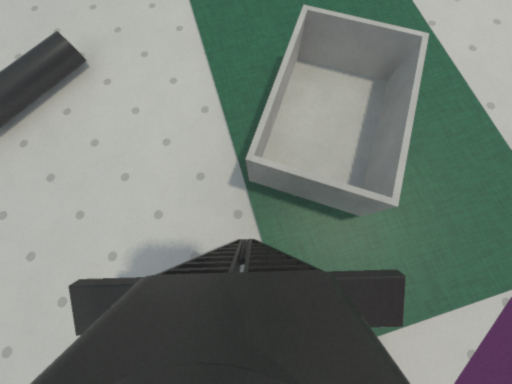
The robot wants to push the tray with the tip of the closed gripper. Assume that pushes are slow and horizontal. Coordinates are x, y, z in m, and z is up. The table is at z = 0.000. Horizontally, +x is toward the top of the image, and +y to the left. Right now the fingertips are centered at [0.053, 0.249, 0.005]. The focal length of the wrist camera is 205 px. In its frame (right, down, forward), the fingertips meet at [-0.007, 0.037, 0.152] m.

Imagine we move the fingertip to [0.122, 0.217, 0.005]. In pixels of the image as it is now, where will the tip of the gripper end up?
[286, 154]

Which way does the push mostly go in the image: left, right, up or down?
up

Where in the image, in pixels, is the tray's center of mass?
[330, 117]

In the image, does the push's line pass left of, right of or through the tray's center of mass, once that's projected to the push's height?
Left of it

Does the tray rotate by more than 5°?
Yes
